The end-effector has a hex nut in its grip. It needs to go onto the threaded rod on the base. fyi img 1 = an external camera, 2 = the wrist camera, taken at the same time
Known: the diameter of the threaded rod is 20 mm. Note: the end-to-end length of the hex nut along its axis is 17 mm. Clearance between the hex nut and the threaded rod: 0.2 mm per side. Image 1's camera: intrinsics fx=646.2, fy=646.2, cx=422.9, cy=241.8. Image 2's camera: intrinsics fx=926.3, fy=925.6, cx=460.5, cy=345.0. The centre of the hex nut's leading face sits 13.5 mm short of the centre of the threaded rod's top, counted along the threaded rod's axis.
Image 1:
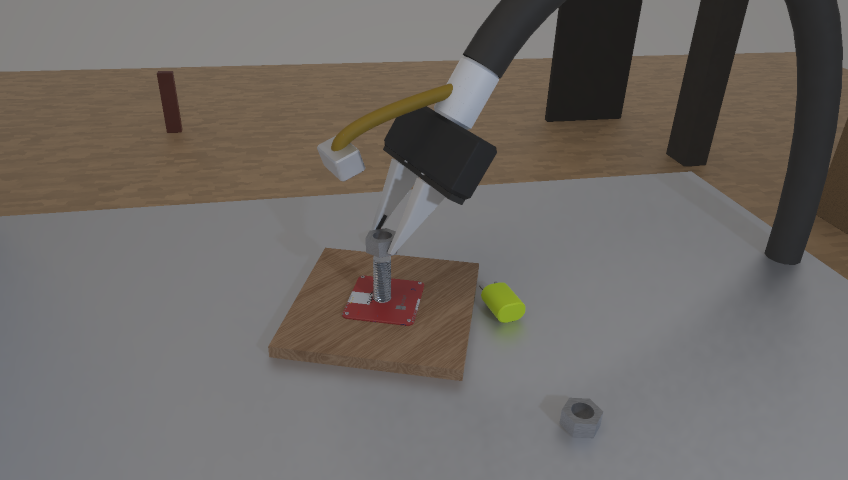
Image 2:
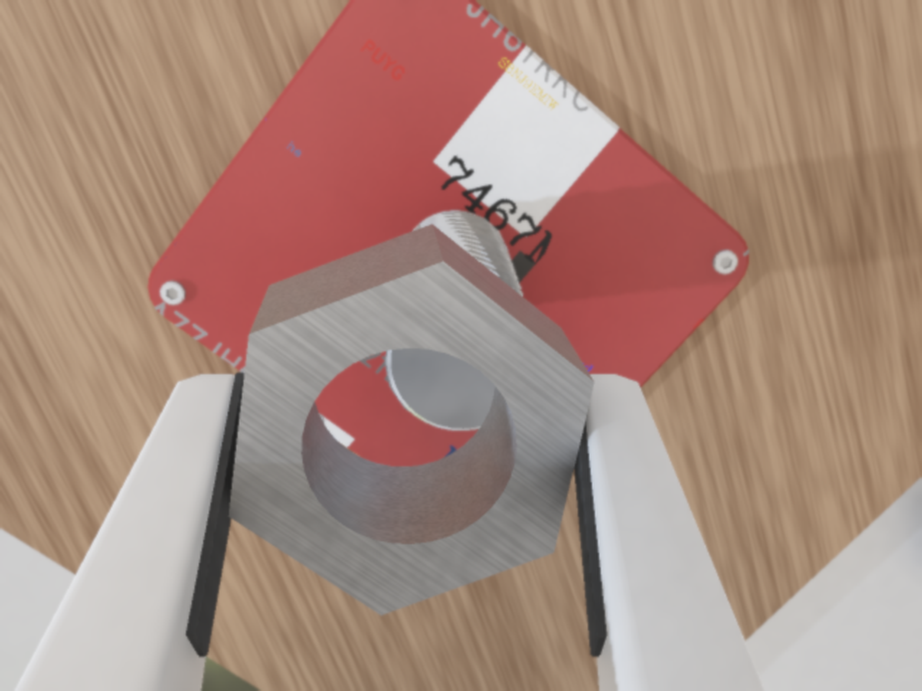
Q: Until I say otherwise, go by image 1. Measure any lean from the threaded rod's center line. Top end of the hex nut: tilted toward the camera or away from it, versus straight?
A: Away
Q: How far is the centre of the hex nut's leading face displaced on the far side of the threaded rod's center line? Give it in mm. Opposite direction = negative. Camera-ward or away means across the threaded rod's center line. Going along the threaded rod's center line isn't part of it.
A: -7.2
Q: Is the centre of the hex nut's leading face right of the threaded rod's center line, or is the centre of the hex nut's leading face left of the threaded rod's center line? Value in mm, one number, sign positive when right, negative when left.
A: 1.0
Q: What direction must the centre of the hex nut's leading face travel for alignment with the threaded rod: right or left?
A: left
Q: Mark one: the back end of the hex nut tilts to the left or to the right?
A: left
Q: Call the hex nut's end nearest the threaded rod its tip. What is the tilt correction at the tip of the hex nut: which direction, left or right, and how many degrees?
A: Left, 2°
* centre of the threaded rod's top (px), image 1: (382, 257)
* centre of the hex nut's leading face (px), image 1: (383, 249)
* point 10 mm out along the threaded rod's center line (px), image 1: (382, 249)
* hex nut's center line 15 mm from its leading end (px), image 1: (382, 237)
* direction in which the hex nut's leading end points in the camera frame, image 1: [0.00, 0.90, 0.44]
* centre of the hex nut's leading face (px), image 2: (404, 384)
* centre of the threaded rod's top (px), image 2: (462, 363)
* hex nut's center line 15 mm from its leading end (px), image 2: (409, 440)
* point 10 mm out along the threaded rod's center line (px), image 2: (464, 392)
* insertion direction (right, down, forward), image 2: [-0.02, -0.33, 0.95]
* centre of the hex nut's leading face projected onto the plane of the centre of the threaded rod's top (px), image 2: (408, 345)
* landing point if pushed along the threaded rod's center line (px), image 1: (383, 260)
